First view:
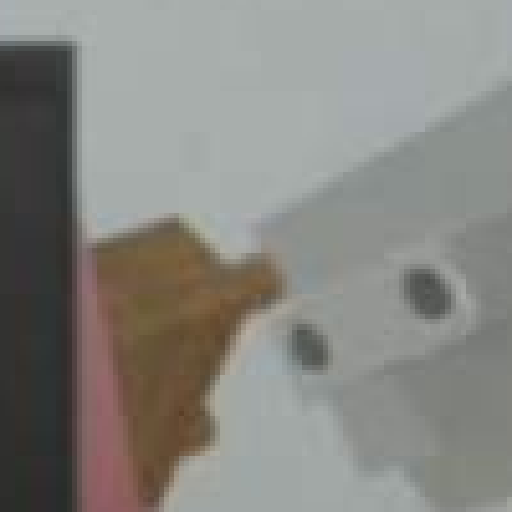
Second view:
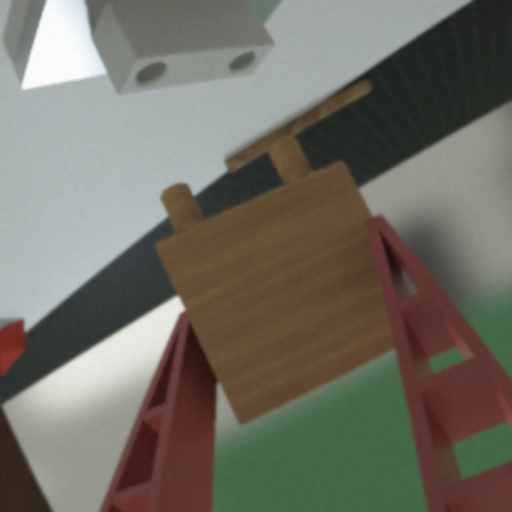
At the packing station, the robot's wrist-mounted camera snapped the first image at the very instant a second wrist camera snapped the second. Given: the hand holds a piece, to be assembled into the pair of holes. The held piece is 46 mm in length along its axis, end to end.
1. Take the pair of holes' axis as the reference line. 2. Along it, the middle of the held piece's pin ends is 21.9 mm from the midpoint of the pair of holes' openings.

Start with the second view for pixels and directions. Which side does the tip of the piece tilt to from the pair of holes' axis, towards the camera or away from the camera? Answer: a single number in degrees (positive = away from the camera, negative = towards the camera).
1
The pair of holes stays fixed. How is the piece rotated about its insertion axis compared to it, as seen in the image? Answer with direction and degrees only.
counterclockwise 29 degrees
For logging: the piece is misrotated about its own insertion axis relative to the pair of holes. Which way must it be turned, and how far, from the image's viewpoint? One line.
clockwise 29 degrees
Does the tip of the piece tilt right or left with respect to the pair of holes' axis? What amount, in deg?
1° right
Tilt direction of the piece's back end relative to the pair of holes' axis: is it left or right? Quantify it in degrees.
1° left
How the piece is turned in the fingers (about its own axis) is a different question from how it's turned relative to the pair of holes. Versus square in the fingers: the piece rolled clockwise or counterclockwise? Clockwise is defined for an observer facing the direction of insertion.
Clockwise
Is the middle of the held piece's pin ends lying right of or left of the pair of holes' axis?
Left
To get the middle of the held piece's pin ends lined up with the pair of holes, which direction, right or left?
Right
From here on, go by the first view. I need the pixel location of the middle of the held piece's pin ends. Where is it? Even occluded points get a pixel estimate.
[233, 353]
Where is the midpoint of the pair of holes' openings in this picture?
[363, 325]
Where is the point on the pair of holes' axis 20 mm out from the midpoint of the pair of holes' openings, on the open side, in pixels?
[238, 378]
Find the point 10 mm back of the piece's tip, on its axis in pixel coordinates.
[164, 381]
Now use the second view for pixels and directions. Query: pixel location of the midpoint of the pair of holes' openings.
[200, 67]
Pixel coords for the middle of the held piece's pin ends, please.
[227, 165]
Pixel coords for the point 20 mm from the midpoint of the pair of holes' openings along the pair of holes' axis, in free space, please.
[243, 146]
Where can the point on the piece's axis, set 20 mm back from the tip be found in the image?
[272, 255]
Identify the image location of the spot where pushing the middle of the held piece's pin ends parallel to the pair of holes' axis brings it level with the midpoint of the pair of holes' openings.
[180, 77]
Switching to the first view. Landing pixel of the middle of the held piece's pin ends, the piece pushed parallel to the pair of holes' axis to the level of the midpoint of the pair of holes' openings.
[372, 295]
